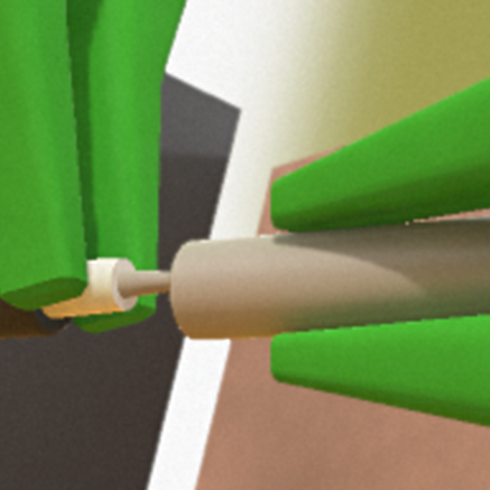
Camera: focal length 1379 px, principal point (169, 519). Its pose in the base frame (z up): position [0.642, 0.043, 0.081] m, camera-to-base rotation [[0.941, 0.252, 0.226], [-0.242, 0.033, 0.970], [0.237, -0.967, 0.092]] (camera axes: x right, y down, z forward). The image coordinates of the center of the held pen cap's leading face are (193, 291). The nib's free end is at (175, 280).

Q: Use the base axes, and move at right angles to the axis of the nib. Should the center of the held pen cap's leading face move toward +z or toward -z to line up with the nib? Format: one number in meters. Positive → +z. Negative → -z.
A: +0.001

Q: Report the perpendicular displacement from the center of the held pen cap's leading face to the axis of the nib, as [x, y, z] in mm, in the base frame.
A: [-0.4, -0.1, 1.2]

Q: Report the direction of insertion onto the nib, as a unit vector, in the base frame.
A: [-0.69, 0.72, -0.13]

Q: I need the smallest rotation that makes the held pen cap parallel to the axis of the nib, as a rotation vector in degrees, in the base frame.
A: [0, 0, -1]

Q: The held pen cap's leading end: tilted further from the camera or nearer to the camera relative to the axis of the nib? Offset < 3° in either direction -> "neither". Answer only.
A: neither

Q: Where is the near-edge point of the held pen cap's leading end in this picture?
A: (168, 293)

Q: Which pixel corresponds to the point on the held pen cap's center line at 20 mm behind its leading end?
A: (372, 280)

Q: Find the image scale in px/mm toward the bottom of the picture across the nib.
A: 9.7

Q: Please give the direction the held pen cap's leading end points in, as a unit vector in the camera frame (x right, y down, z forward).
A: [-0.86, -0.03, 0.51]

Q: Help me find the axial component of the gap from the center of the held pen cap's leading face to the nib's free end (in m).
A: 0.002

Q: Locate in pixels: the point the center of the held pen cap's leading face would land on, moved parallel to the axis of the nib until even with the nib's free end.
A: (176, 292)

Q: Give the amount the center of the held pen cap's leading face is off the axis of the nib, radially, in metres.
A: 0.001
